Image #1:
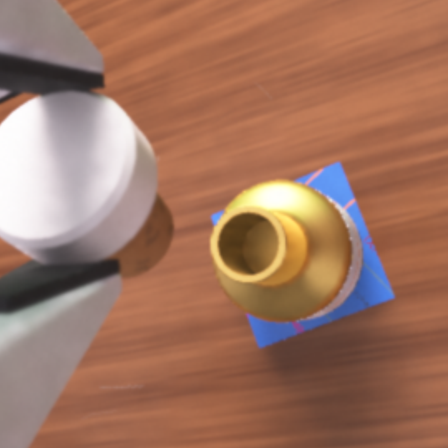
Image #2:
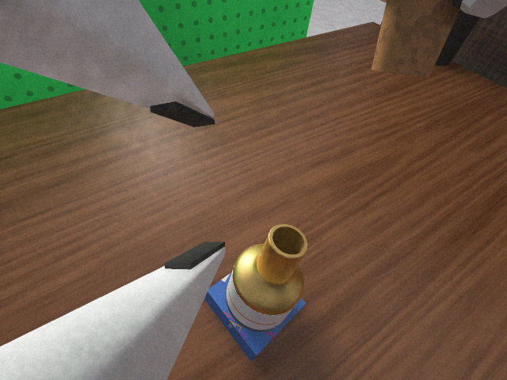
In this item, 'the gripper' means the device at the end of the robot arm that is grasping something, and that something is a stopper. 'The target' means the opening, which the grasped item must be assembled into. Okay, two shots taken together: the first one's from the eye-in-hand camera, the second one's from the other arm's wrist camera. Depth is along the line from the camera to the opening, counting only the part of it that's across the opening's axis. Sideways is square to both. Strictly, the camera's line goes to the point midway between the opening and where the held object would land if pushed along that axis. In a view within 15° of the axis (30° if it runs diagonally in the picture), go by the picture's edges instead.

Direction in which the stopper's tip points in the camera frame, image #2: [-0.09, 0.87, 0.49]
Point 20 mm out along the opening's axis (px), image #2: (301, 215)
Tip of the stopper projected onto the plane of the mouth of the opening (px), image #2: (297, 244)

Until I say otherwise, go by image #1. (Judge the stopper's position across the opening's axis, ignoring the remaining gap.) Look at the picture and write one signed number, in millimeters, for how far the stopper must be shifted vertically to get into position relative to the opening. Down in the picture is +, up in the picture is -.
-3.4 mm
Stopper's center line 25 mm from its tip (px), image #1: (58, 169)
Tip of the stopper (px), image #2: (399, 72)
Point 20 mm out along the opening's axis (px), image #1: (227, 239)

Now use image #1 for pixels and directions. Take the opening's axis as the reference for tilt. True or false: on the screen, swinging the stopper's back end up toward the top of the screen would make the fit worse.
True

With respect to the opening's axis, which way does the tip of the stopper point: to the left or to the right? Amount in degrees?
Right, 0.9 degrees

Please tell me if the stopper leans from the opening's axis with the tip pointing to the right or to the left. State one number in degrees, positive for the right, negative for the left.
0.9
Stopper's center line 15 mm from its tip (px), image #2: (420, 10)
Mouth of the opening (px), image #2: (288, 240)
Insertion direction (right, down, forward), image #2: [-0.22, 0.70, 0.68]
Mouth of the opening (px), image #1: (248, 243)
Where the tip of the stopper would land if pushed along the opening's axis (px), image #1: (260, 256)
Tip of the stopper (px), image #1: (130, 233)
